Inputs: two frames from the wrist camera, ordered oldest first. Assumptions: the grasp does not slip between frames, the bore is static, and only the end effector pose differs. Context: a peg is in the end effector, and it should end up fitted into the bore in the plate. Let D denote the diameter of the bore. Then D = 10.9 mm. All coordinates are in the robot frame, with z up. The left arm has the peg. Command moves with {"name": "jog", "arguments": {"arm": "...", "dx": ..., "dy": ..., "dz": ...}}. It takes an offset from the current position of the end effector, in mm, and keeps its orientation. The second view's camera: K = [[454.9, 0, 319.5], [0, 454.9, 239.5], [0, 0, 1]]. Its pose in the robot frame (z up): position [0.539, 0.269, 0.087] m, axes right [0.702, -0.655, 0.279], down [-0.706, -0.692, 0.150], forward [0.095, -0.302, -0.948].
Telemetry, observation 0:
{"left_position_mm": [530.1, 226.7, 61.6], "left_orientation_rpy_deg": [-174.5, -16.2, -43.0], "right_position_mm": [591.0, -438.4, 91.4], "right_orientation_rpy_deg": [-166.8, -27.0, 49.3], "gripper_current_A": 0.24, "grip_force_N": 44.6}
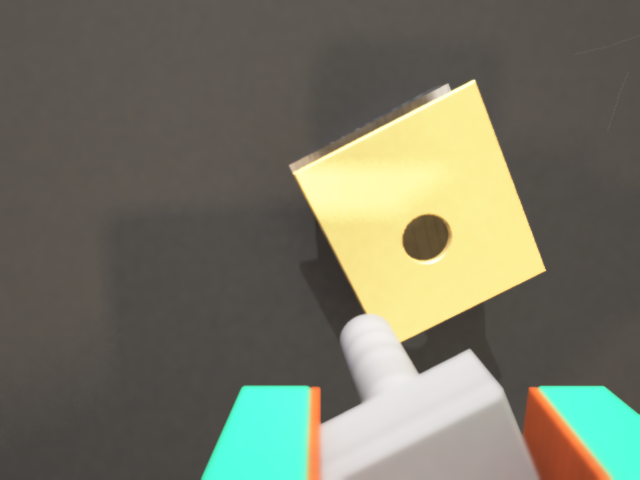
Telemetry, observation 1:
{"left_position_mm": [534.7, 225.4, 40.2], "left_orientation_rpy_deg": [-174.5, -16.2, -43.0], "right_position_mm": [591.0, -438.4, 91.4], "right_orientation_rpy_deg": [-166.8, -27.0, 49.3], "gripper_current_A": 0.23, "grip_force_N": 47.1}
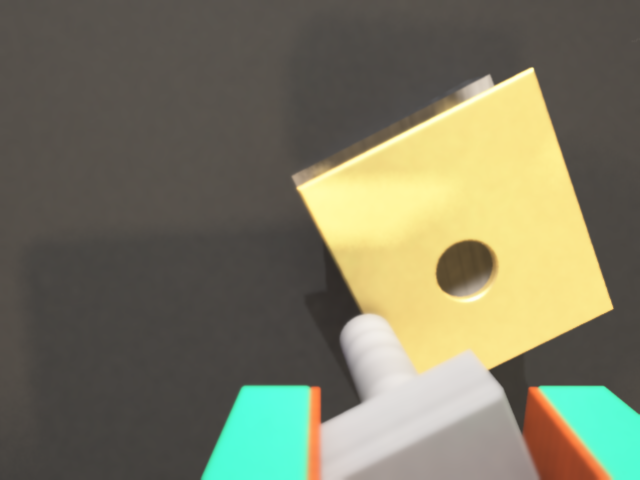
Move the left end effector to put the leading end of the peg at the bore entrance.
{"name": "jog", "arguments": {"arm": "left", "dx": 20.3, "dy": -4.0, "dz": 2.7}}

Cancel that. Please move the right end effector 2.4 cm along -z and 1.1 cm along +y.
{"name": "jog", "arguments": {"arm": "right", "dx": 0.0, "dy": 11.0, "dz": -24.0}}
